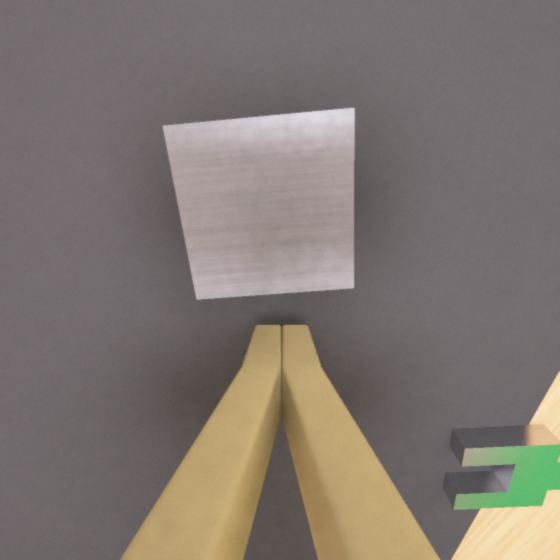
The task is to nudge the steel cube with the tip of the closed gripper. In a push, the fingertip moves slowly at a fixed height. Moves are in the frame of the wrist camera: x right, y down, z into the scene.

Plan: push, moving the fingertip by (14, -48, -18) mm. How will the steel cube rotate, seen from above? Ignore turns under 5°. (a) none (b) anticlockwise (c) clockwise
b
